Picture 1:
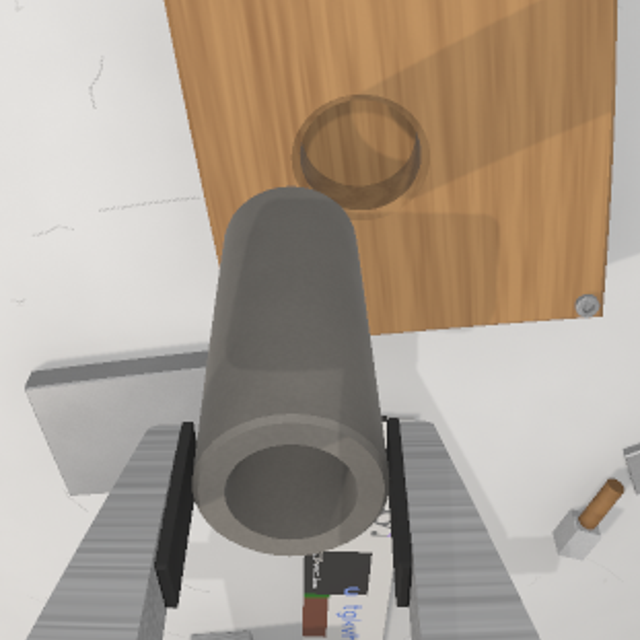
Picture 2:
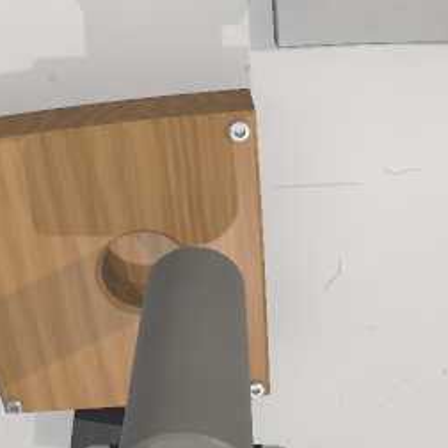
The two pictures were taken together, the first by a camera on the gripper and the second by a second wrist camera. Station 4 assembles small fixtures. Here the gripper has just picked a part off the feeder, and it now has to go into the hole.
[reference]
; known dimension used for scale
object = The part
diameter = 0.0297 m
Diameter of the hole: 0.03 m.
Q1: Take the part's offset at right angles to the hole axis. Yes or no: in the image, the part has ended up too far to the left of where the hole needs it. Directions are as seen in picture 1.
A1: Yes
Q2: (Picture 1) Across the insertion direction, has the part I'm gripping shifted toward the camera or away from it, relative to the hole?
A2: It has shifted away from the camera.
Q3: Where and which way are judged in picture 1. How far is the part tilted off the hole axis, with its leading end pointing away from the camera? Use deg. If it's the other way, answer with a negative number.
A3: 0.0
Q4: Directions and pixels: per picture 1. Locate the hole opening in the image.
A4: (361, 159)
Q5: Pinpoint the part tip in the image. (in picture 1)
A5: (290, 246)
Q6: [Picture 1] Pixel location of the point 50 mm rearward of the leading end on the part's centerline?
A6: (290, 381)
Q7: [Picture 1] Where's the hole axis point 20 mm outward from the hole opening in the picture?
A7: (363, 192)
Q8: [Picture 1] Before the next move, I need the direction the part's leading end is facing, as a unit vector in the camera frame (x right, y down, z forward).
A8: [-0.05, -0.66, 0.75]
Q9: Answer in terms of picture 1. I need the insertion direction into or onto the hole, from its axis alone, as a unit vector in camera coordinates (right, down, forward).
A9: [-0.01, -0.66, 0.75]
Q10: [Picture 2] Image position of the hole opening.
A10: (144, 274)
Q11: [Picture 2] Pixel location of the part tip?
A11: (195, 290)
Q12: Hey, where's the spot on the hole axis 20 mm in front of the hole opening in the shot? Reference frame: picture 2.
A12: (141, 306)
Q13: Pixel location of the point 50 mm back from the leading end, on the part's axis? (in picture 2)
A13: (189, 400)
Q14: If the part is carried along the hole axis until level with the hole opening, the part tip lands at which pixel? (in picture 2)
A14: (194, 247)
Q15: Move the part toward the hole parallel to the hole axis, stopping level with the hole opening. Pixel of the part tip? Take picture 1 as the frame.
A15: (294, 197)
